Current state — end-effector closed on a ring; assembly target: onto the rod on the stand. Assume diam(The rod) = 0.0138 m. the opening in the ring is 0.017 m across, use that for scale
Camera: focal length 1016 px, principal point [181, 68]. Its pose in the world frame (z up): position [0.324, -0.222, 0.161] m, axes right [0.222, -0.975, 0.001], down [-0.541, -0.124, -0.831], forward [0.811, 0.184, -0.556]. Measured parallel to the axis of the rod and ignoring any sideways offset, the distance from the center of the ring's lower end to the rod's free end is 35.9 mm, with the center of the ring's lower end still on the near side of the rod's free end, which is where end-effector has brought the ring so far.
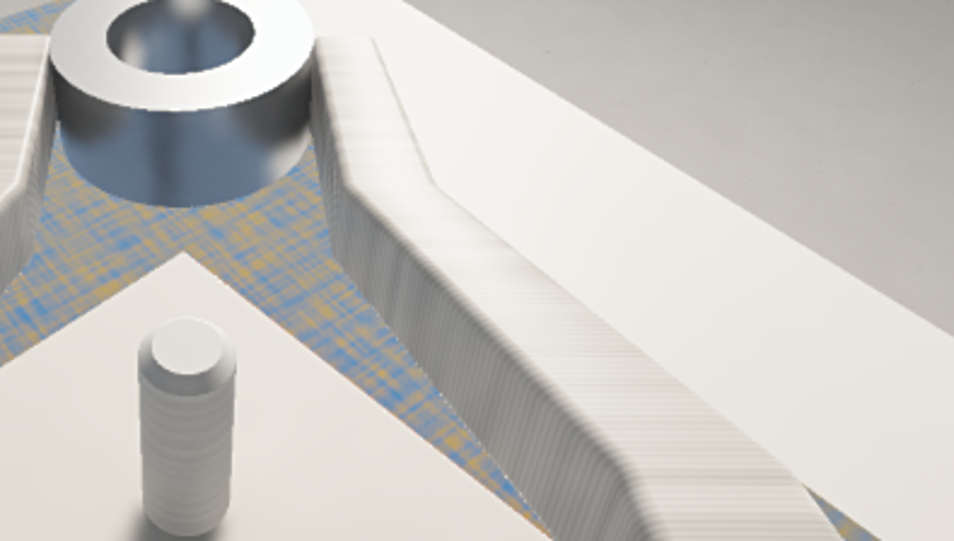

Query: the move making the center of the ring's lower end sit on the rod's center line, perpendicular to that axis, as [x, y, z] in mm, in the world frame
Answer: [-2.3, -0.9, 0.0]
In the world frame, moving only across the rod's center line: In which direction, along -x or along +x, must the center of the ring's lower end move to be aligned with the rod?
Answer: -x
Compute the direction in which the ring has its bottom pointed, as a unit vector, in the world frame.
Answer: [0.01, -0.04, -1.00]
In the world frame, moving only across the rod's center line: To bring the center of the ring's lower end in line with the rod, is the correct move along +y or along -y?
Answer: -y
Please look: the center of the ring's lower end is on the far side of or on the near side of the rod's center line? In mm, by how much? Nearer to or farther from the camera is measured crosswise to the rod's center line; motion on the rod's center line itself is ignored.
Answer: Far side, 2.4 mm
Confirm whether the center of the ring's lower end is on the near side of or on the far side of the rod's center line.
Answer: Far side
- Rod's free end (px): [187, 345]
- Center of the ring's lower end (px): [185, 126]
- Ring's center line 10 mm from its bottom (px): [181, 56]
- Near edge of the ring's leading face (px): [184, 209]
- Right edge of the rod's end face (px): [222, 345]
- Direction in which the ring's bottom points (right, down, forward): [0.04, 0.83, 0.56]
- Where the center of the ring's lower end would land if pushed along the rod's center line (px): [184, 332]
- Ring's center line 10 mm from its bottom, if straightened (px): [185, 56]
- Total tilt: 3°
